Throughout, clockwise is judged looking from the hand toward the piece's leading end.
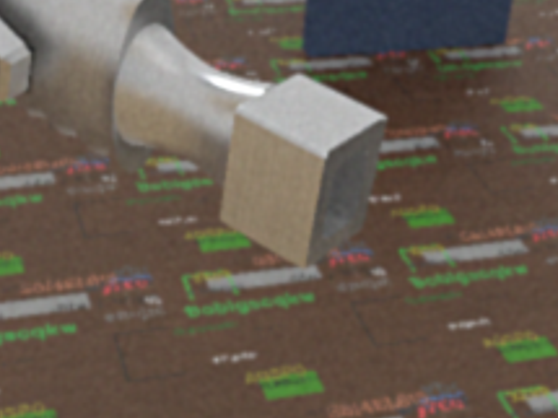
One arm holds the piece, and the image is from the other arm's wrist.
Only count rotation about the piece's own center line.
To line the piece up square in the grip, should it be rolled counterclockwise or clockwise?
Clockwise
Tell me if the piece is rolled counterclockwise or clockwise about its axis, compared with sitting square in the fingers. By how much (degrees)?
Counterclockwise, 12°
